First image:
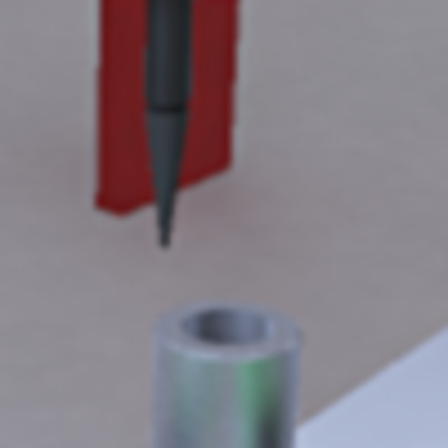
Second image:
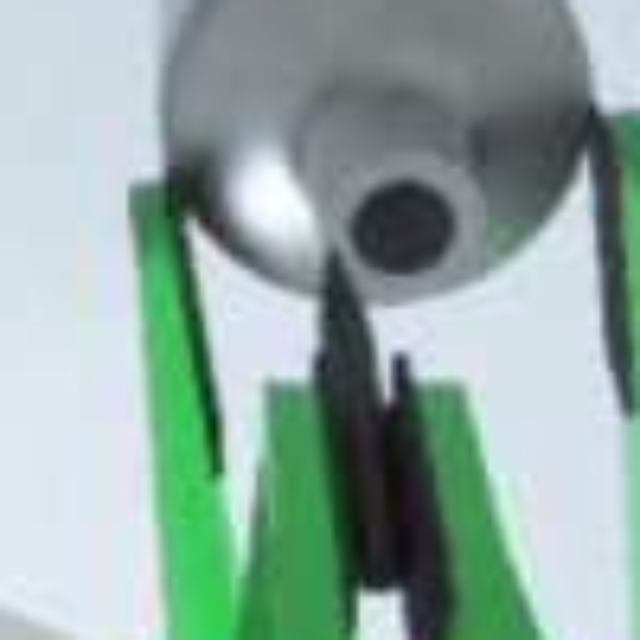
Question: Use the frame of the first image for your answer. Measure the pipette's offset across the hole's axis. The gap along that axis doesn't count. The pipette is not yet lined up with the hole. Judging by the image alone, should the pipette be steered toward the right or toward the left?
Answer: Toward the right
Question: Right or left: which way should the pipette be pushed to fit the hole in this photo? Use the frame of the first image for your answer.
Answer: It should be pushed to the right.
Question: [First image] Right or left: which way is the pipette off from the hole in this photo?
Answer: It's off to the left.
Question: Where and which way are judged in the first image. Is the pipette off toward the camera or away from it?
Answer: away
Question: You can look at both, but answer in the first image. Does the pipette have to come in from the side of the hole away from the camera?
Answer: Yes
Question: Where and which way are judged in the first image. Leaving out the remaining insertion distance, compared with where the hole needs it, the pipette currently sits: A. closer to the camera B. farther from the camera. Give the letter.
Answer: B
